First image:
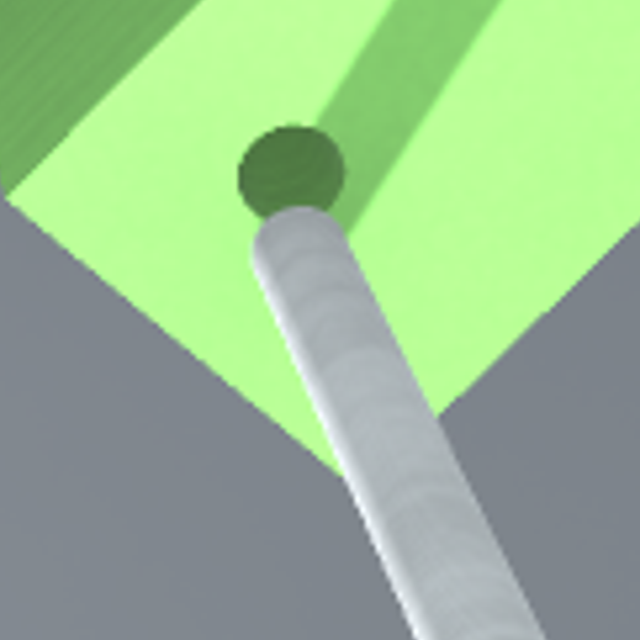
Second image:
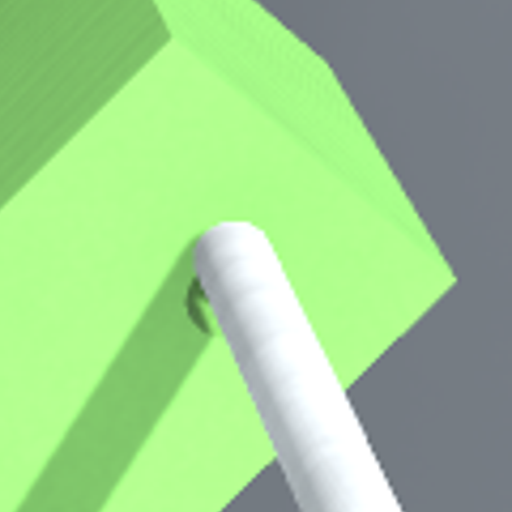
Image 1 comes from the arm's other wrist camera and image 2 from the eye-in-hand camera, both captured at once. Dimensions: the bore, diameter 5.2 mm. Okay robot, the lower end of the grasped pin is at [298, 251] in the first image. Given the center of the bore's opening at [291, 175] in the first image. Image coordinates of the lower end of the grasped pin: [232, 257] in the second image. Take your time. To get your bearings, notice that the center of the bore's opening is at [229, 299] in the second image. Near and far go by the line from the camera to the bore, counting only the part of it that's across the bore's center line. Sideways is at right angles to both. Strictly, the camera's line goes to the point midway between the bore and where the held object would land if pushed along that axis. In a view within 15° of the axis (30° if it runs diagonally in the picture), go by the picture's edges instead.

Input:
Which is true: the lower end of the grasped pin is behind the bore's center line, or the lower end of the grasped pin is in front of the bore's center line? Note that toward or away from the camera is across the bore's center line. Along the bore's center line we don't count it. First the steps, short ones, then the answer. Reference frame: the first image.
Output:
The first image: leading end at [298, 251], bore at [291, 175]
The second image: leading end at [232, 257], bore at [229, 299]
Let g be the gap along the axis, d the offset away from the first image's camera, and s the offset to the right in the first image
s ≈ -1.2 mm
In the first image it looks 3.3 mm out along the axis: 0.48 g + 0.88 d + 0.01 s = 3.3
In the second image it looks -2.1 mm out along the axis: 0.5 g - 0.86 d + 0.02 s = -2.1
Solving: g = 1.2 mm, d = 3.1 mm
Answer: behind
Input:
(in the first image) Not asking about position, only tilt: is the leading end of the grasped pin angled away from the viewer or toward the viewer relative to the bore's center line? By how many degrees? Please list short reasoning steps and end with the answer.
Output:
If it were straight, the grasped pin would be seen about 30° from end-on
It's seen about 30° from end-on
Its back end leans 30 - 30 = 0°
Answer: 0 deg
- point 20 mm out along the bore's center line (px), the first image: [392, 383]
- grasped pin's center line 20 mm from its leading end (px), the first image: [400, 468]
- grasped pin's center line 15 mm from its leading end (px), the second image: [292, 385]
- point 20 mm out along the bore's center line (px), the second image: [310, 477]
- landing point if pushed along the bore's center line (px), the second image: [227, 247]
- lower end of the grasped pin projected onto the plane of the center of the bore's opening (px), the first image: [293, 239]
